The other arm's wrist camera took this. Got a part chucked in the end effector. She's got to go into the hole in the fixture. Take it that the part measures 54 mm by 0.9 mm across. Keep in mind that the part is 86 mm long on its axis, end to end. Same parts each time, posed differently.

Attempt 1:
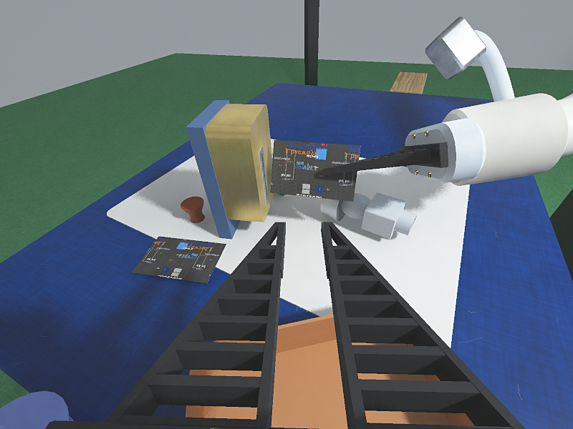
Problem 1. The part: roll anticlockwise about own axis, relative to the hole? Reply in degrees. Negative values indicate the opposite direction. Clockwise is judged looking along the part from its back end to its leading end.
-31
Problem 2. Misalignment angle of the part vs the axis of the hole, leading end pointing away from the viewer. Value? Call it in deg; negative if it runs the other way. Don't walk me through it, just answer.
3
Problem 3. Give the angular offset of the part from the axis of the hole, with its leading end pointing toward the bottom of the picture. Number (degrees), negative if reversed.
-2
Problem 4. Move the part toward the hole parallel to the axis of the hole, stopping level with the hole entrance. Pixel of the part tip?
(266, 166)
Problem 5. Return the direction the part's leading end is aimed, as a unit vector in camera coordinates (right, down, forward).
[-0.97, -0.12, 0.21]

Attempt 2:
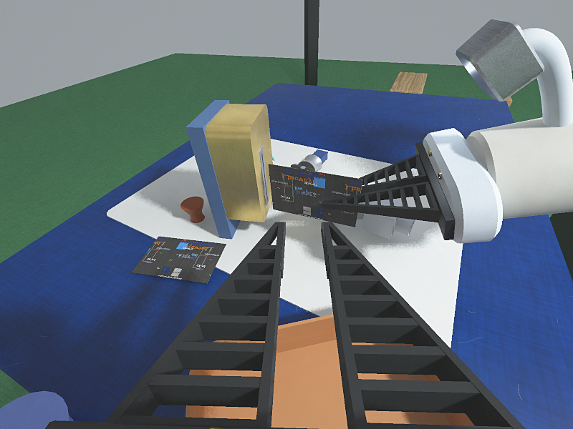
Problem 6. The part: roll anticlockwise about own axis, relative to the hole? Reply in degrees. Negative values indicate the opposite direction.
0
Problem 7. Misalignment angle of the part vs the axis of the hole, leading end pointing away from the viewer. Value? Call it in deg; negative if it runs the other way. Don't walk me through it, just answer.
10
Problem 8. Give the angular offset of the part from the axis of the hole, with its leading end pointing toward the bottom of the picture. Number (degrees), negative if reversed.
-7
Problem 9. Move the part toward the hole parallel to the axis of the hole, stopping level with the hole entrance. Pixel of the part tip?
(261, 187)
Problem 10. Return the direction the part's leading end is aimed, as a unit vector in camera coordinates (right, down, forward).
[-0.93, -0.21, 0.31]

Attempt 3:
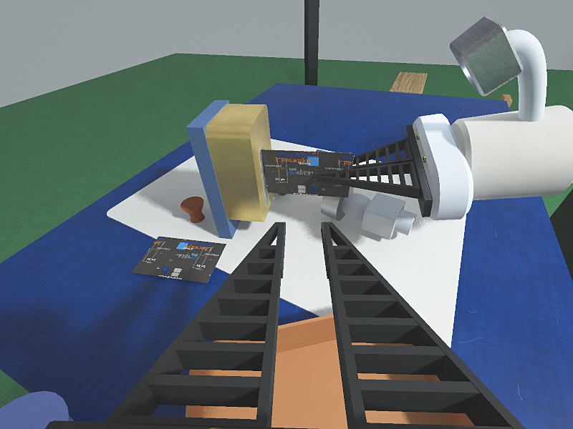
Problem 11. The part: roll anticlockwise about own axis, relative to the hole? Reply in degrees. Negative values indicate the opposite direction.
6
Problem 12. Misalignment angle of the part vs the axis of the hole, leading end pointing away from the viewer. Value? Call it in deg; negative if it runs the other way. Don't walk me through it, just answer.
0
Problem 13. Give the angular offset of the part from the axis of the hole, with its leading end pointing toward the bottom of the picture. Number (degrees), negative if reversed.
0
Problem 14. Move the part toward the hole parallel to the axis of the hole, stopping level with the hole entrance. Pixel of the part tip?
(264, 172)
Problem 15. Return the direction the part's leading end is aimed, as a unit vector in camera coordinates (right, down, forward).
[-0.98, -0.08, 0.16]
